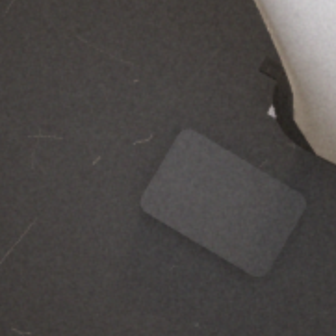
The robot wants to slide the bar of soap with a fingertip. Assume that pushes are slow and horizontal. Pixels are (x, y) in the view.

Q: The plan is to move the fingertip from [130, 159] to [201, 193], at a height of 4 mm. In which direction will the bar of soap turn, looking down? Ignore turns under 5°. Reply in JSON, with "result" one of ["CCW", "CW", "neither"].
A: {"result": "neither"}

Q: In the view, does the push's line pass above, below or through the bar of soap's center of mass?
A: Through it

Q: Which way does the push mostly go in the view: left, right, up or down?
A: right
